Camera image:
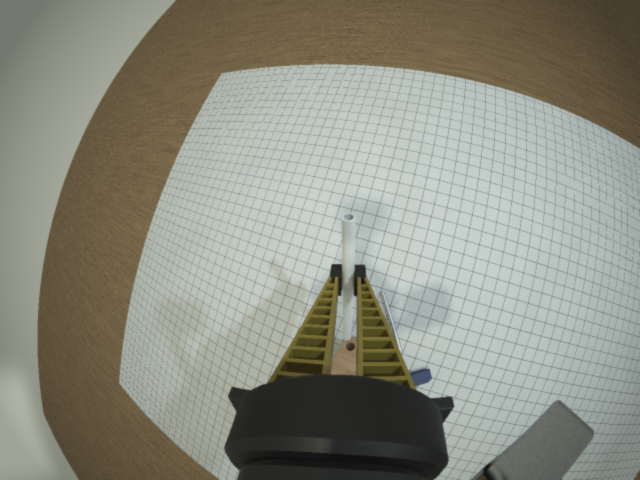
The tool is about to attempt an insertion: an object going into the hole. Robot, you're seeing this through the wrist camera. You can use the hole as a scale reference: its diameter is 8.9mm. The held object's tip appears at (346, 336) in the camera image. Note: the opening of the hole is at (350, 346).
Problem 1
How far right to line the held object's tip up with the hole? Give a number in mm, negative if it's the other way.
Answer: 4.1
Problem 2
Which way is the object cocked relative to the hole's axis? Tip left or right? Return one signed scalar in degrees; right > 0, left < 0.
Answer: 0.0
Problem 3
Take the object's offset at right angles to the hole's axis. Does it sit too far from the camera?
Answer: Yes.
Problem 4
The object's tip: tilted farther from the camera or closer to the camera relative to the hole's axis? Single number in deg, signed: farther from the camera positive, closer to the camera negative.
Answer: -1.2
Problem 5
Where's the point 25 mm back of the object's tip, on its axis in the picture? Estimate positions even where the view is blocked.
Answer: (347, 323)
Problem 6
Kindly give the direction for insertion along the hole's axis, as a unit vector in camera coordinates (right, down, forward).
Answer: [0.07, 0.75, 0.66]
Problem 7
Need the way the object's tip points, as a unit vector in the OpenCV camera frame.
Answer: [0.07, 0.76, 0.65]
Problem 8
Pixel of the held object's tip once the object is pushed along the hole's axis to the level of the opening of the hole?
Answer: (346, 337)
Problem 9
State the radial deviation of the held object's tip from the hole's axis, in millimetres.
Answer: 10.3
